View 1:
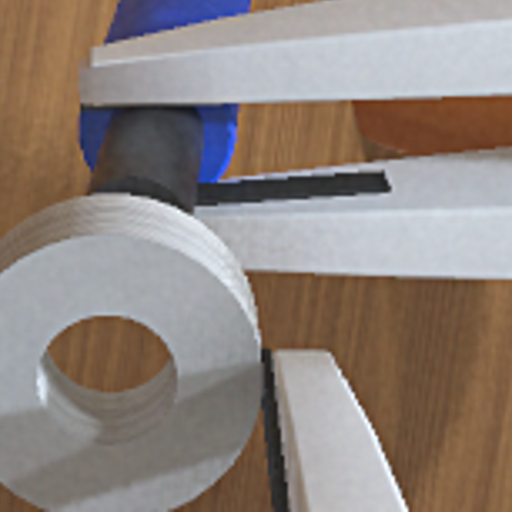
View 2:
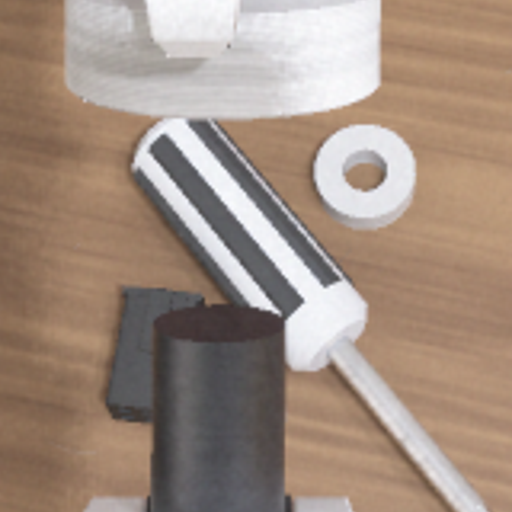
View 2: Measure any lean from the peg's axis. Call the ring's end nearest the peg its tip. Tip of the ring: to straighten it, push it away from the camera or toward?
Toward

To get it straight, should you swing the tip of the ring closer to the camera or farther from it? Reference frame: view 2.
closer
